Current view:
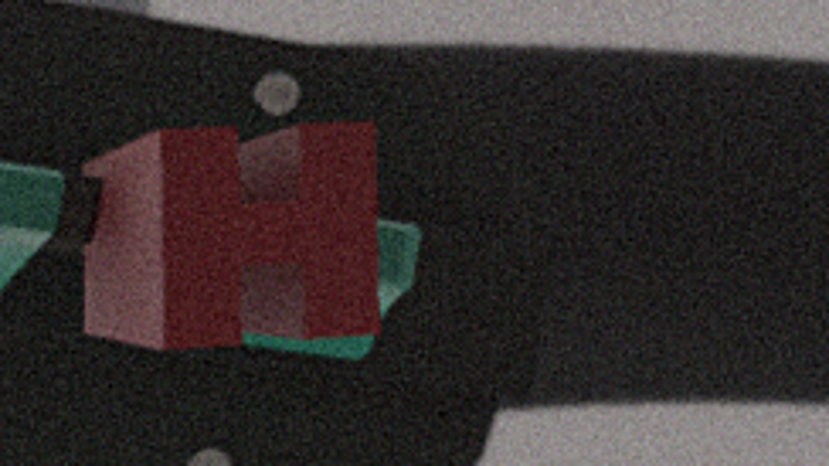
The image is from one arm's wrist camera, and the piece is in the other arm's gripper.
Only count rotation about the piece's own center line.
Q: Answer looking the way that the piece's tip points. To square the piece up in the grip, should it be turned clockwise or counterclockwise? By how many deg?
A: Counterclockwise, 12°
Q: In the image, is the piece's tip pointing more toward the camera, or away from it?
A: Toward
